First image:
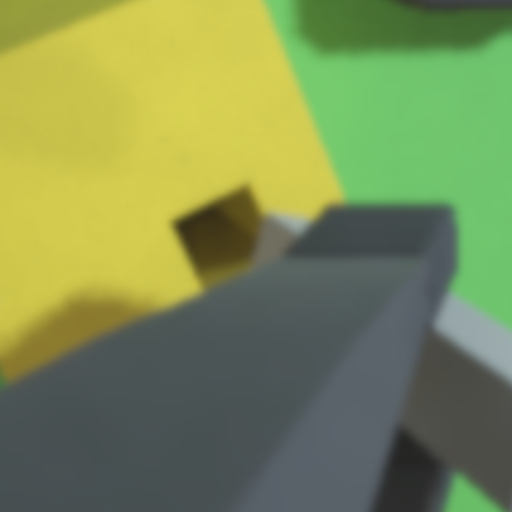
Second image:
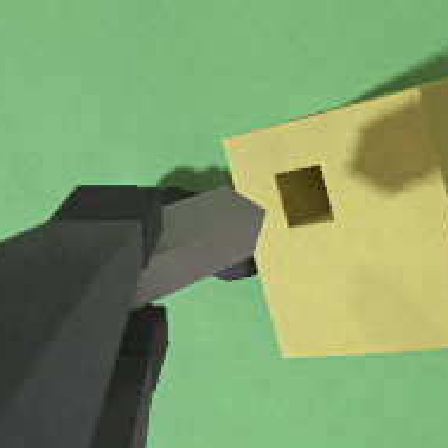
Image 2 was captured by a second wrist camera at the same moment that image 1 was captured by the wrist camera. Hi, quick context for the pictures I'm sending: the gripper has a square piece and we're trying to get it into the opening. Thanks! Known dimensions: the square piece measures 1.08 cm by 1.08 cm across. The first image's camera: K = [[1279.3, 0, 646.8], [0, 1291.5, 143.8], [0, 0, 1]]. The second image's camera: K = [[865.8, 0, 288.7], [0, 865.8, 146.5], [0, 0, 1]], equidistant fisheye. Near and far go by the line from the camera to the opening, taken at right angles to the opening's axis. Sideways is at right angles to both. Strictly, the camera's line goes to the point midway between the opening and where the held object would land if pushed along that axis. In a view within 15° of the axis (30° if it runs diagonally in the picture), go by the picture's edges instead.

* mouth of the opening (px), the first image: [225, 239]
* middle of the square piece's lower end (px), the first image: [293, 256]
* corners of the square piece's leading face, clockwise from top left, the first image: [265, 211], [340, 223], [320, 299], [245, 290]
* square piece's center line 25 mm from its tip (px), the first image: [367, 310]
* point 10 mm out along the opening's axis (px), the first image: [248, 257]
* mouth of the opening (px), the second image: [304, 196]
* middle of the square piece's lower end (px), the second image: [239, 220]
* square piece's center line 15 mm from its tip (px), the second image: [190, 240]
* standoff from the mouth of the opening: 1.73 cm
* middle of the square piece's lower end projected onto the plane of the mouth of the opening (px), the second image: [289, 200]
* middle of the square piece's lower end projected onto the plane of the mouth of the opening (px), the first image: [252, 225]
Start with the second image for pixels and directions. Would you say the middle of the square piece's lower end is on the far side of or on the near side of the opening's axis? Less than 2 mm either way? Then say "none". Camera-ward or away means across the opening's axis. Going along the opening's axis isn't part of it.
far side
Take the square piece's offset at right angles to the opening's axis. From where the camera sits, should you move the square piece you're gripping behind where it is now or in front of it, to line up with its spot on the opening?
In front
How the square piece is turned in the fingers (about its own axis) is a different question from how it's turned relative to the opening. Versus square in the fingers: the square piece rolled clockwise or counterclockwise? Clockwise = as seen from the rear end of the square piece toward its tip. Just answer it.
clockwise
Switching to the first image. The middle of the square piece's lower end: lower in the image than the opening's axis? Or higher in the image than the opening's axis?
higher
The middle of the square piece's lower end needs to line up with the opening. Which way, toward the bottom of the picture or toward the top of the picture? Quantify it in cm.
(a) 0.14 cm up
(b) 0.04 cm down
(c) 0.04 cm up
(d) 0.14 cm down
d
